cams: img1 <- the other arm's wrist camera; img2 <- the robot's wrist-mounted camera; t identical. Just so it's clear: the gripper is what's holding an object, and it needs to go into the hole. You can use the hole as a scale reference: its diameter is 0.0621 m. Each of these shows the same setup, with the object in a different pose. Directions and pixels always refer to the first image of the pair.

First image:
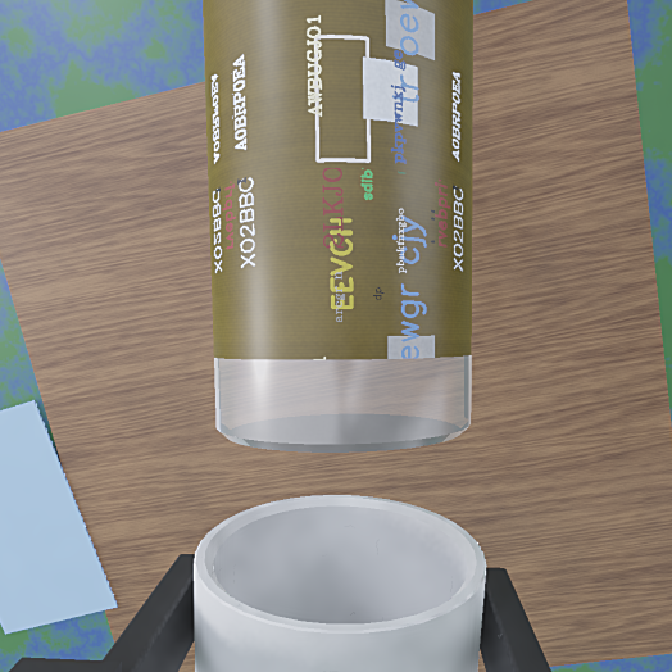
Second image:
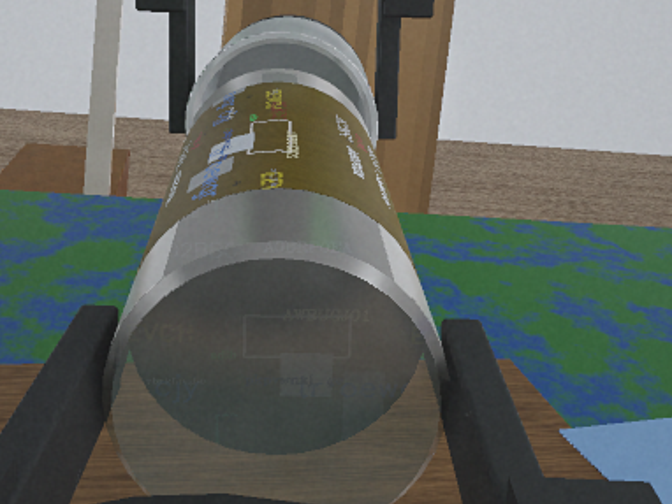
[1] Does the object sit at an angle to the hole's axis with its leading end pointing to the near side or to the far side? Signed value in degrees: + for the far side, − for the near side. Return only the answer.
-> -5.1
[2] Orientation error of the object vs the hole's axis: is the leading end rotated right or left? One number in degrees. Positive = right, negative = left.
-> 2.8
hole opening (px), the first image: (342, 546)
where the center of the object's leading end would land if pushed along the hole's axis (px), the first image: (341, 541)

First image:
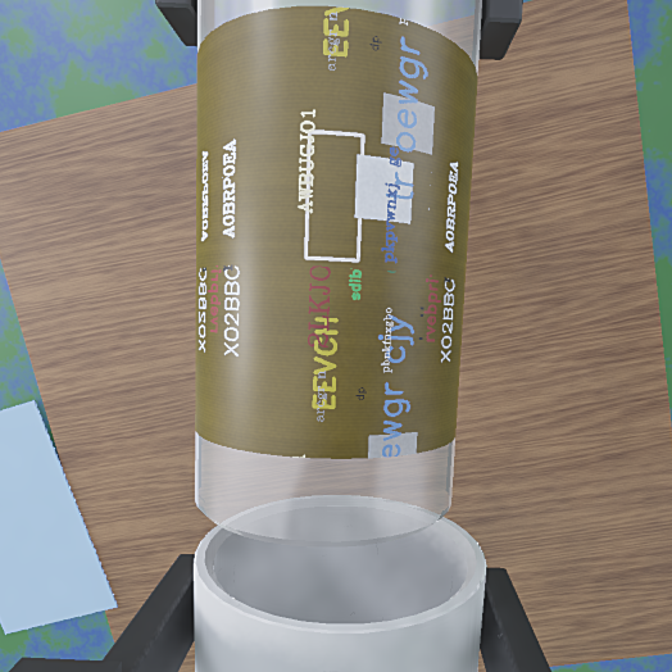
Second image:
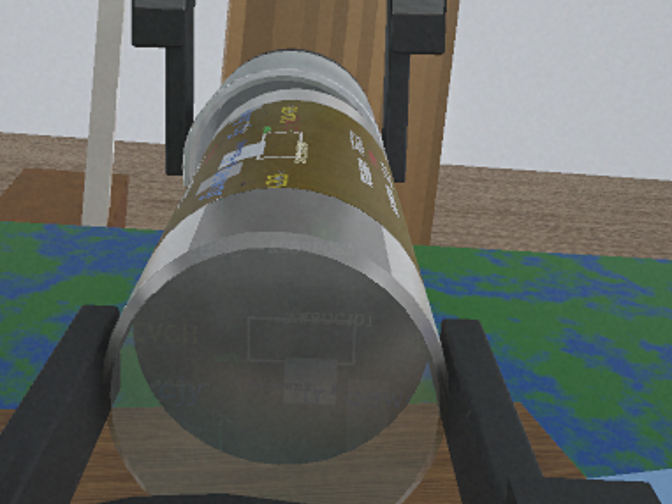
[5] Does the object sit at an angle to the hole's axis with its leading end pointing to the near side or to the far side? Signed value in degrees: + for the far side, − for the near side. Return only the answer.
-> -2.8
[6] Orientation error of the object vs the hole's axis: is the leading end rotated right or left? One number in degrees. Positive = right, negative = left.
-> -0.1
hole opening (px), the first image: (342, 546)
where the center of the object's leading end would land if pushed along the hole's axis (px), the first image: (324, 546)

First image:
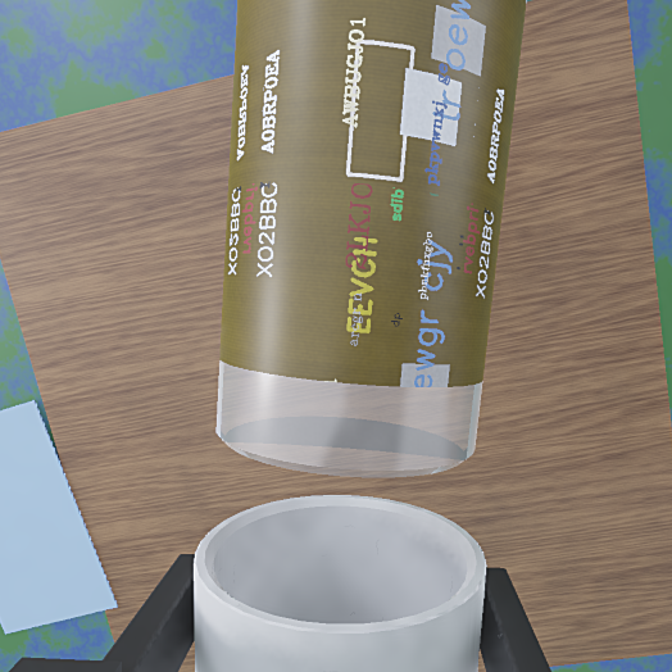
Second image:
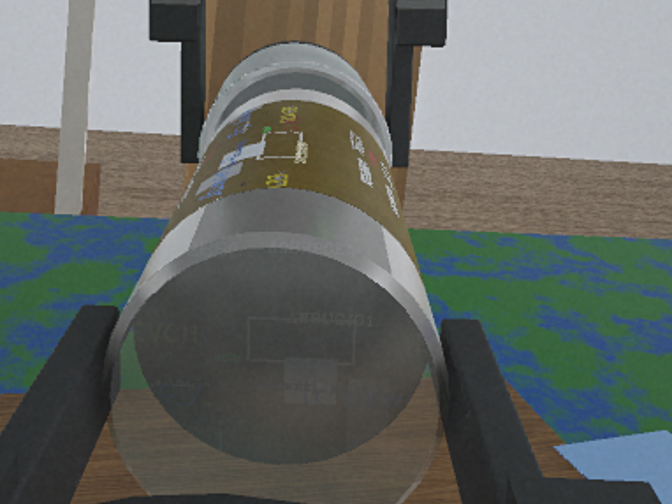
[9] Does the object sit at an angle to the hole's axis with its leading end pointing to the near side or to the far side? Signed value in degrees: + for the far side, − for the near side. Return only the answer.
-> -1.7
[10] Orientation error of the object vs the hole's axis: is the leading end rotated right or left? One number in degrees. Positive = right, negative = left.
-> -2.5
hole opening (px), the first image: (342, 546)
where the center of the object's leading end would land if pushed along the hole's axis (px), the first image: (342, 546)

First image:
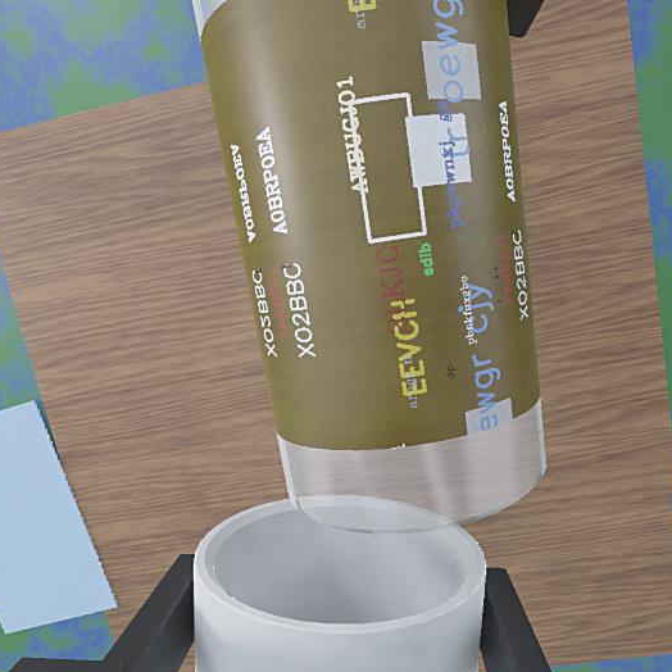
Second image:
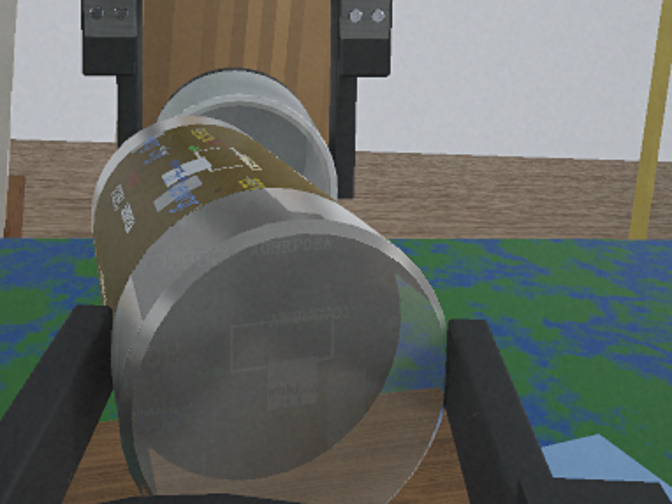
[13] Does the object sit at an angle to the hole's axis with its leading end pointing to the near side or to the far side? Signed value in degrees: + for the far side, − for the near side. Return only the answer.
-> 3.2
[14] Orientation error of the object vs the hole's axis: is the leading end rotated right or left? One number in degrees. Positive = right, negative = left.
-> 10.9
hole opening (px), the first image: (342, 546)
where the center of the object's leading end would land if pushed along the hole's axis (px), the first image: (411, 551)

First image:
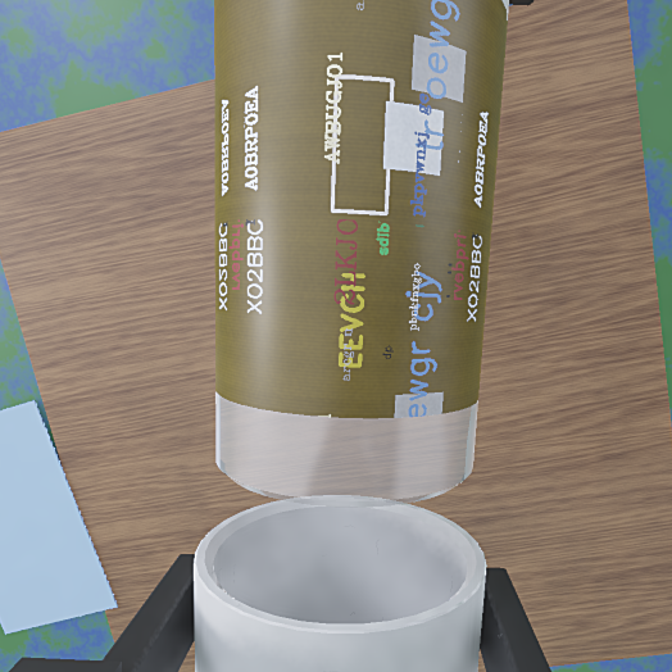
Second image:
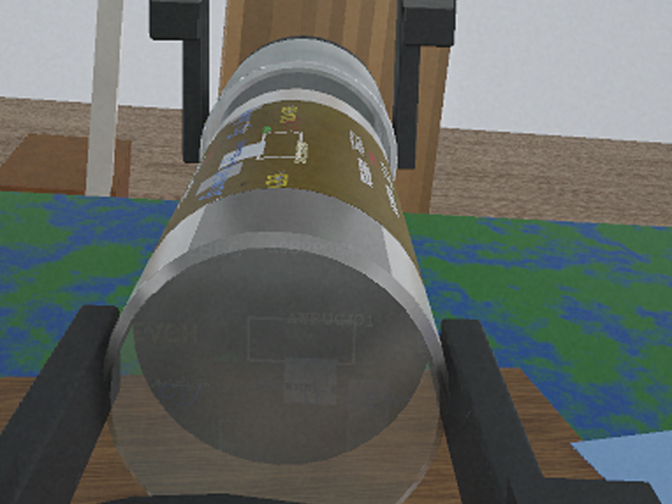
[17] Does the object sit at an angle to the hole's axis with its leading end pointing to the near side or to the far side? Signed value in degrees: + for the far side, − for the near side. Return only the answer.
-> 0.0
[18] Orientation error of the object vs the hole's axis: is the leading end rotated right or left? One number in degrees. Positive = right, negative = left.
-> 0.0
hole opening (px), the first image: (342, 546)
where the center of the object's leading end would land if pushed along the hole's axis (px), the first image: (342, 546)
